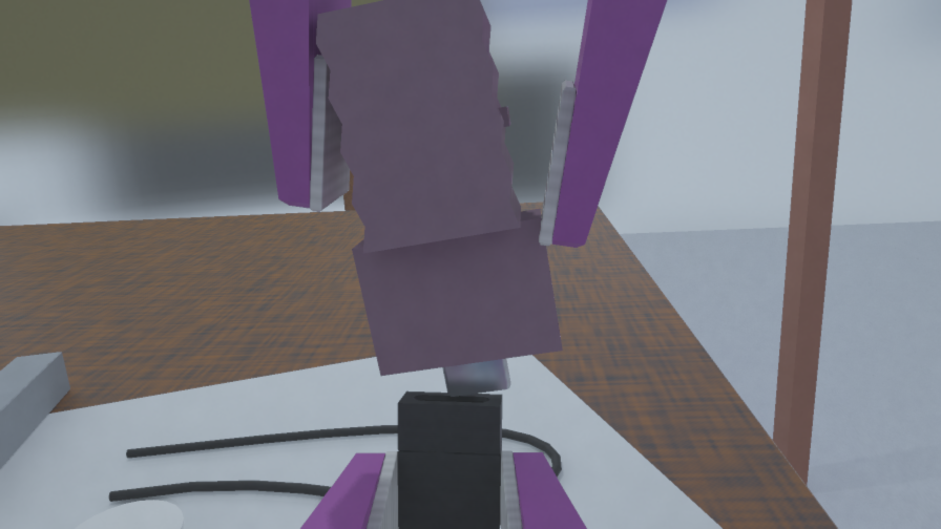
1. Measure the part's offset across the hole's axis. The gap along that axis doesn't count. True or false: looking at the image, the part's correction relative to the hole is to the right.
False
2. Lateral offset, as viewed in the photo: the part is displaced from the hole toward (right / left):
Right
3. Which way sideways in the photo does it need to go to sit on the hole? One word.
left
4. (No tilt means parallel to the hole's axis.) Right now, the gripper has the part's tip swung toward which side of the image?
Right
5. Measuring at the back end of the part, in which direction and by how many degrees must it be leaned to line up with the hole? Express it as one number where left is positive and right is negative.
-11°
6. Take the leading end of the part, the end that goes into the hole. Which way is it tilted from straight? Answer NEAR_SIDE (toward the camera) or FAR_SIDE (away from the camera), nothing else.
FAR_SIDE
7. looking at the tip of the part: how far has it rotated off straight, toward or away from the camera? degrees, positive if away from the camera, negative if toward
+9°
